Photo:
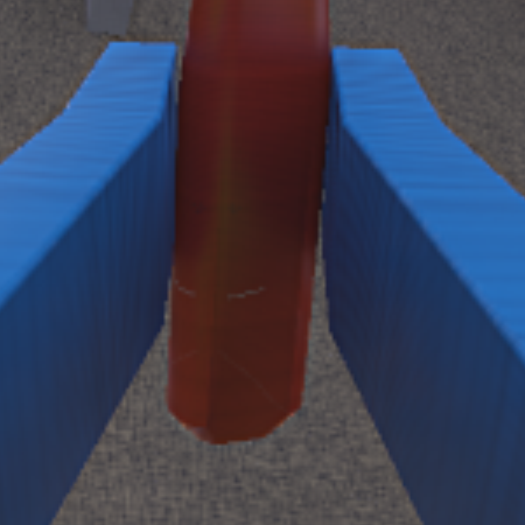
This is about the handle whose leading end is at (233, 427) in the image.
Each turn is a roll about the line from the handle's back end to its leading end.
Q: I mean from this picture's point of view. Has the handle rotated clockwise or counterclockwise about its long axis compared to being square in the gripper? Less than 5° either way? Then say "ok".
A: Counterclockwise
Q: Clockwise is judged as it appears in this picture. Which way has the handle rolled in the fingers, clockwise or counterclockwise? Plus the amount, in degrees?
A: Counterclockwise, 20°
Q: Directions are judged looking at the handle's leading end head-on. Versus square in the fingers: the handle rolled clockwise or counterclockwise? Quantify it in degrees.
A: Clockwise, 20°
